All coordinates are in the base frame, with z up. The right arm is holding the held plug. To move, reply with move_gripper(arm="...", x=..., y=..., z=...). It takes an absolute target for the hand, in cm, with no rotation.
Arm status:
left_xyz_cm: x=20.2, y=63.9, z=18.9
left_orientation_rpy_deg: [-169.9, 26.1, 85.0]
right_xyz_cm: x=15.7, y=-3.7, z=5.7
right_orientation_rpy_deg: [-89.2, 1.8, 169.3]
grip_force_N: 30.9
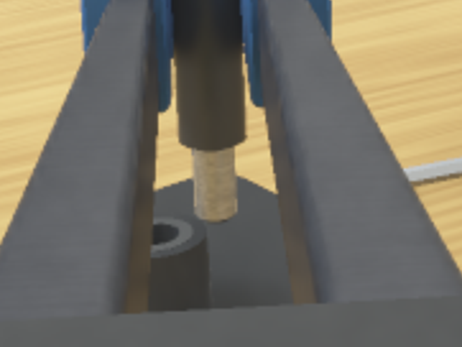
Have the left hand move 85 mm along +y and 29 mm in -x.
move_gripper(arm="left", x=17.3, y=72.4, z=18.9)
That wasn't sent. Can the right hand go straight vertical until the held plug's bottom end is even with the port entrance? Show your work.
Now at x=15.7, y=-3.7, z=5.7
Move by x=0.0, y=0.0, z=-0.2
x: 15.7 + 0.0 = 15.7
y: -3.7 + 0.0 = -3.7
z: 5.7 - 0.2 = 5.5
So: move_gripper(arm="right", x=15.7, y=-3.7, z=5.5)
